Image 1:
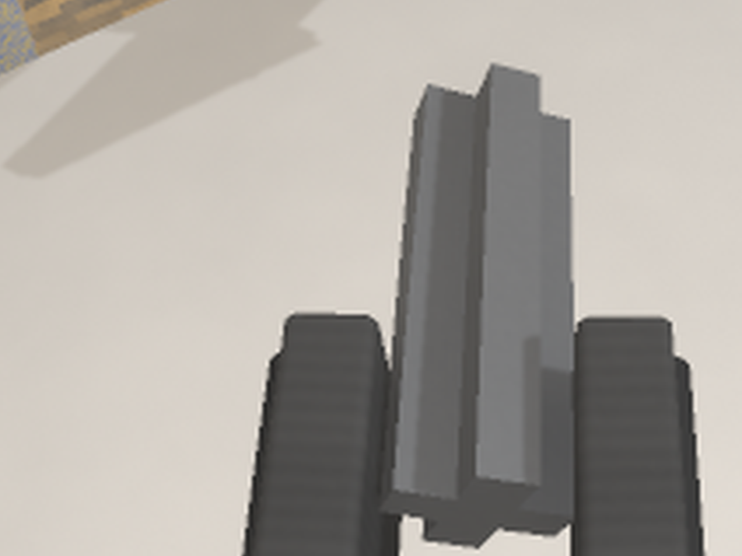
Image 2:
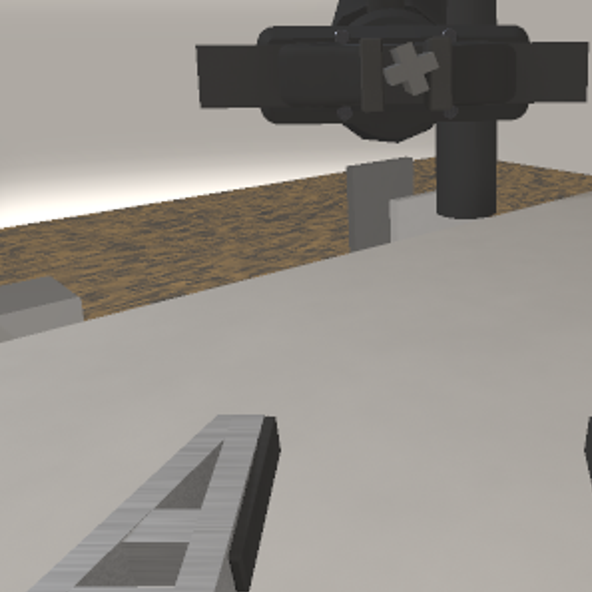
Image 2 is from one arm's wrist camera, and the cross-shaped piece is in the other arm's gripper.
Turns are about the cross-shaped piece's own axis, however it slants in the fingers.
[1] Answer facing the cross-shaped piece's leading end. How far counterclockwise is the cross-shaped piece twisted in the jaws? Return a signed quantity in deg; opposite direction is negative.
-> 20
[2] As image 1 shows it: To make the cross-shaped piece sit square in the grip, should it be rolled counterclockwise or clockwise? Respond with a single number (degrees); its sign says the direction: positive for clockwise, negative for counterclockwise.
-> -20
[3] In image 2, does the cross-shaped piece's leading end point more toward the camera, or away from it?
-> Toward
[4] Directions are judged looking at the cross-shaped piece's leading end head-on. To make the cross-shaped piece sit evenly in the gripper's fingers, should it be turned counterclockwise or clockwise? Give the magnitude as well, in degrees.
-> Clockwise, 20°
